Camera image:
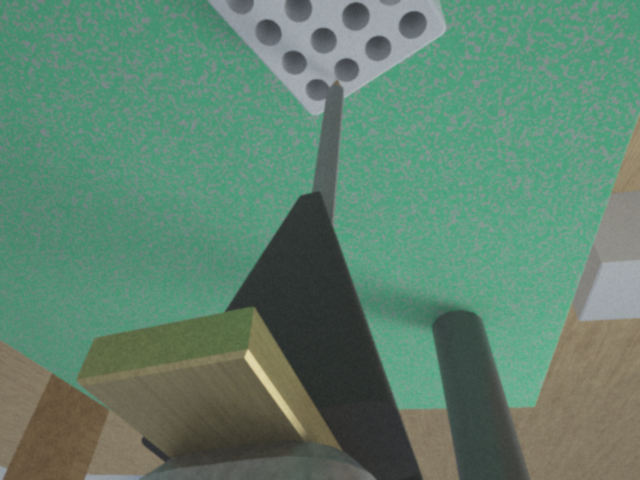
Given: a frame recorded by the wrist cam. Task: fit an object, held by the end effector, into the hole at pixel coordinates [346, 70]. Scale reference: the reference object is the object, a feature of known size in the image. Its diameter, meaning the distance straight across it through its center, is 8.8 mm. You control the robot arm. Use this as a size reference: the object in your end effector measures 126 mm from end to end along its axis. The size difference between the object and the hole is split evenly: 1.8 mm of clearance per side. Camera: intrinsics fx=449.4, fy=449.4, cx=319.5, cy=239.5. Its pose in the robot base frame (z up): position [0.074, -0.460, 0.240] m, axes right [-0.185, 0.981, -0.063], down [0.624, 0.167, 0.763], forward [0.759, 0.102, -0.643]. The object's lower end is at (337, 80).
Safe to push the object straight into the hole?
No. Tilt the object's tail end 7.8° farther from the camera, pivoting on its leading end. Shift the object 4 mm right and 5 mm closer to the camera. Then push it straight in.
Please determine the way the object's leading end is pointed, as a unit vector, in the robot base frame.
[0.13, 0.04, -0.99]
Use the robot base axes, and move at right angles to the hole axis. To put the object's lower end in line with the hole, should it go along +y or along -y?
+y
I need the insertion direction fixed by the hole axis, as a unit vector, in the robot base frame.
[0.00, 0.00, -1.00]
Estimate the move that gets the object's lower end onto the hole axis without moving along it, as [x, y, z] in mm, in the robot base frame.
[-6.0, 3.4, 0.0]
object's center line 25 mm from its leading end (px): (334, 102)
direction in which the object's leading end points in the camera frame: [0.07, -0.67, 0.74]
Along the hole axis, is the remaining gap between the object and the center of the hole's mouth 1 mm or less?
yes
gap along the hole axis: 0 mm
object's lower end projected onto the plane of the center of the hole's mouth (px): (337, 79)
